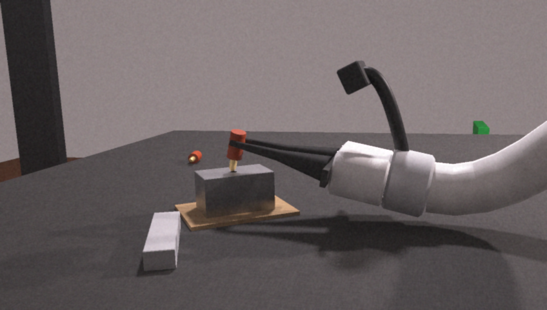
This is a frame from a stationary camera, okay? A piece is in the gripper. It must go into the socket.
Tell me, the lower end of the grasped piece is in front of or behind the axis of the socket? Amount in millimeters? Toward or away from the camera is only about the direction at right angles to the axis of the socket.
Can't tell exactly from this view: somewhere between 13 mm in front and 10 mm behind. A closer look or another angle would help.

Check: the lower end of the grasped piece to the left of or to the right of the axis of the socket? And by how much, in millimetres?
left, 2 mm

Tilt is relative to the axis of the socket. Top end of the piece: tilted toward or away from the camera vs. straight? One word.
toward

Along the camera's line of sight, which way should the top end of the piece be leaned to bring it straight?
Away from the camera

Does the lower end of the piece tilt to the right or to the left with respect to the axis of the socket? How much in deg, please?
left, 11°

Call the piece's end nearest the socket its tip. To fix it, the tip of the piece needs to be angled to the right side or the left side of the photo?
It needs to be angled to the right side.

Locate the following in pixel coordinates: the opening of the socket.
x=233, y=171

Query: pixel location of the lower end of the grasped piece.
x=232, y=170

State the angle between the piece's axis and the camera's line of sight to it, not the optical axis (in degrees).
66°

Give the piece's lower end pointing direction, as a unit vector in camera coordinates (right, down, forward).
[-0.19, 0.91, 0.37]

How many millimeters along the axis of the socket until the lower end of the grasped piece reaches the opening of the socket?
2 mm

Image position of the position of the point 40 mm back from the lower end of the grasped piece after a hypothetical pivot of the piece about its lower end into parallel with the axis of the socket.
x=230, y=135

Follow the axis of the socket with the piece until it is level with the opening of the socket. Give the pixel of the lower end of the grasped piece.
x=232, y=171
